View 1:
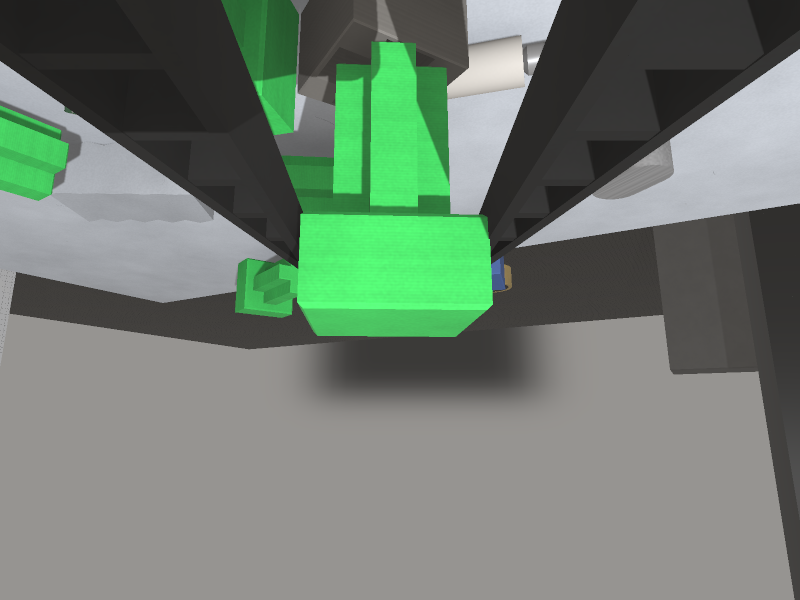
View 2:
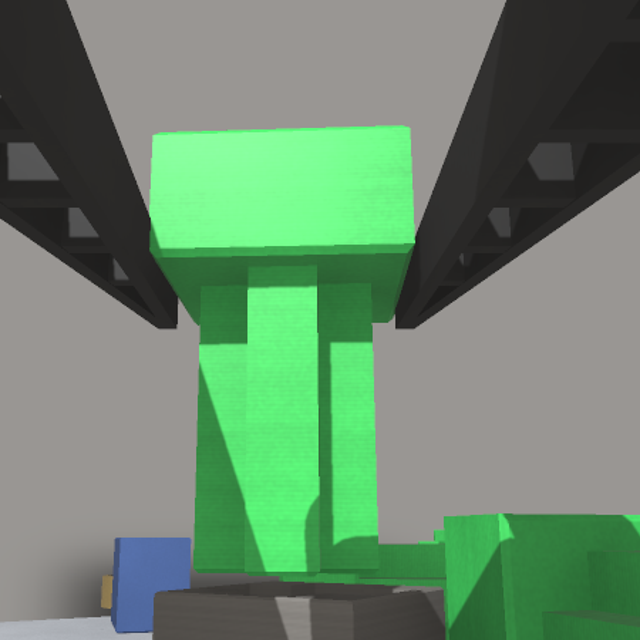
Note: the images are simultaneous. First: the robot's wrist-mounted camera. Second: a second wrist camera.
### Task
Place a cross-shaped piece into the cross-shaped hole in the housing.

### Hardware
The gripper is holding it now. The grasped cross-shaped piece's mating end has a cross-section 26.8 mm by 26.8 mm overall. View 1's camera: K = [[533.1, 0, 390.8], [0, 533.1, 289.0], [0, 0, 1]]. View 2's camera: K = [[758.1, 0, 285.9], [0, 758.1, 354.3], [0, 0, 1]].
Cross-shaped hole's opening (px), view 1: [380, 82]
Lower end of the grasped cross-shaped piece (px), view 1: [390, 76]
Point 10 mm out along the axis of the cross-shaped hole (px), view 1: [379, 116]
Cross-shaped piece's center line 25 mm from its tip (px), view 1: [390, 167]
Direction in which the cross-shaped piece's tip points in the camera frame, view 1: [0.00, -0.97, 0.23]
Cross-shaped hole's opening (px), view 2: [305, 589]
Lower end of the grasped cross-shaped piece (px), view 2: [287, 572]
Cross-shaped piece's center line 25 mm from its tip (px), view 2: [287, 407]
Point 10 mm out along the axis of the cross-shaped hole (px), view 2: [305, 524]
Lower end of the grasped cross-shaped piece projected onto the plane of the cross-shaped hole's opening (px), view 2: [287, 591]
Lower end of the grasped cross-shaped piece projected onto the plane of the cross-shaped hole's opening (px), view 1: [390, 66]
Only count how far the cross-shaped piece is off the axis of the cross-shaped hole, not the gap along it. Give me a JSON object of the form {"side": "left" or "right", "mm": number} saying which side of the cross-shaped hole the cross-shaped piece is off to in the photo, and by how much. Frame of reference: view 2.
{"side": "left", "mm": 3}
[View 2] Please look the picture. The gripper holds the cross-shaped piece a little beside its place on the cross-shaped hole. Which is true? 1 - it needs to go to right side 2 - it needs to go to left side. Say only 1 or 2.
1
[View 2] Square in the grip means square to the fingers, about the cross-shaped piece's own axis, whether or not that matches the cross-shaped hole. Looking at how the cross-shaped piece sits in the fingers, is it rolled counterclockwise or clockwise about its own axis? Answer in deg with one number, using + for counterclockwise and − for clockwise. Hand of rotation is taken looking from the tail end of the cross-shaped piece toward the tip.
-3
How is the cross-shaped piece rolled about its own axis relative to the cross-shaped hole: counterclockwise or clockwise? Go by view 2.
Counterclockwise
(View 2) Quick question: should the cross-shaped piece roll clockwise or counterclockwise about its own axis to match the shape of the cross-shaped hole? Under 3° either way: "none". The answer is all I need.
Clockwise
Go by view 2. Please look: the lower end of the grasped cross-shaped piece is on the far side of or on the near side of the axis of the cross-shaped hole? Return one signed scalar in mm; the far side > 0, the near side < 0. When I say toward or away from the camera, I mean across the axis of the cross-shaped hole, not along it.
-7
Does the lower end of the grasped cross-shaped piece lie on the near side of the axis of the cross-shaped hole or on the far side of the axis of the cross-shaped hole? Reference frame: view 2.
Near side
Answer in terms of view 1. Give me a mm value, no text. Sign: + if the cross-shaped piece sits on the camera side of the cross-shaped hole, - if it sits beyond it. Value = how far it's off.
7
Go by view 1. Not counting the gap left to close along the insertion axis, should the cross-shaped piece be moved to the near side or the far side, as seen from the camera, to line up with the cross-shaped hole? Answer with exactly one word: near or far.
far
